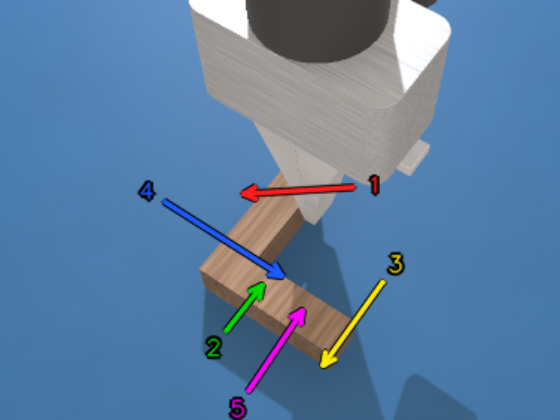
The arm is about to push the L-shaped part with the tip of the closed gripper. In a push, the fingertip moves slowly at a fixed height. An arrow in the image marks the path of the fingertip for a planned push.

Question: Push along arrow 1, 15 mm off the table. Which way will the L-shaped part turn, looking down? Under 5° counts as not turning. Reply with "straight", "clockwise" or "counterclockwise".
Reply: counterclockwise
